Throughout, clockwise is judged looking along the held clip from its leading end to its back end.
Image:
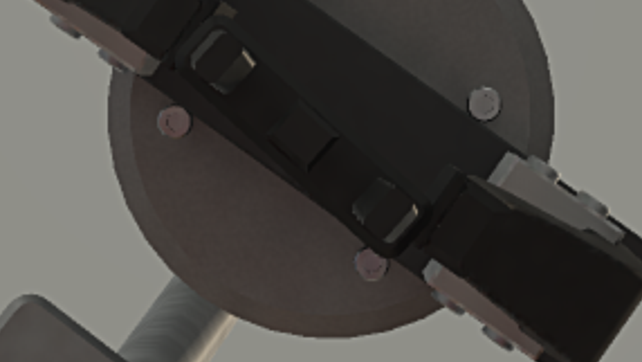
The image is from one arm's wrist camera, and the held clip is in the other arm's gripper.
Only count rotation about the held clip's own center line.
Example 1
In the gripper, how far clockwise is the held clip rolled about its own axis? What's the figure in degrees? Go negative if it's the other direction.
6.7

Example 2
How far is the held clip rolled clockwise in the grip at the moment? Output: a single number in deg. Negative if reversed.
6.7
